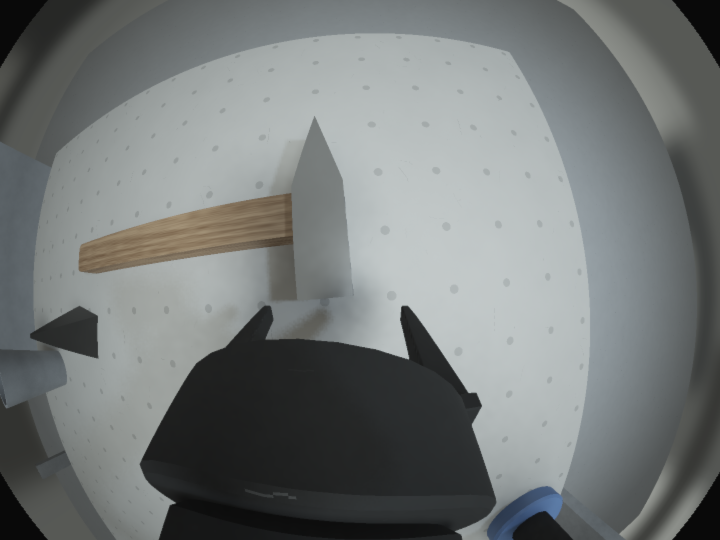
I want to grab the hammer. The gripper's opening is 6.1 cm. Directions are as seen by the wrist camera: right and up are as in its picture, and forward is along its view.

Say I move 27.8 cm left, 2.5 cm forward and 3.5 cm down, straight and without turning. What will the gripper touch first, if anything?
The pyramid
